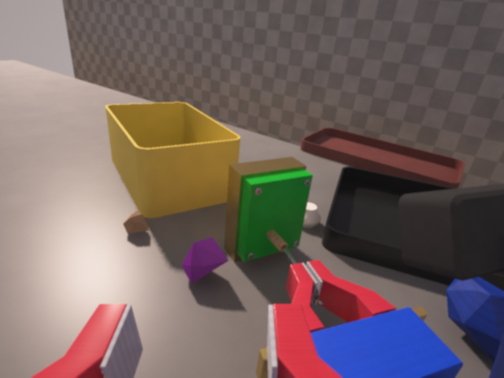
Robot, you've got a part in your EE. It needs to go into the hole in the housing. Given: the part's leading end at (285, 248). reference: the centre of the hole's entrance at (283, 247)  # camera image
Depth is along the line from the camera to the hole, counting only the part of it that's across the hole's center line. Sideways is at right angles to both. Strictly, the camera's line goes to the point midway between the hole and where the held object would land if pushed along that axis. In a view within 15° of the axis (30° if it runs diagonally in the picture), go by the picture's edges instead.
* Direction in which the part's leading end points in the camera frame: [-0.33, -0.47, 0.82]
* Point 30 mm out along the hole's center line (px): (307, 273)
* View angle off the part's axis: 48 degrees
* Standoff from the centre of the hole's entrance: 1 mm
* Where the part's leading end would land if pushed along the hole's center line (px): (284, 247)
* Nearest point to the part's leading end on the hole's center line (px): (284, 248)
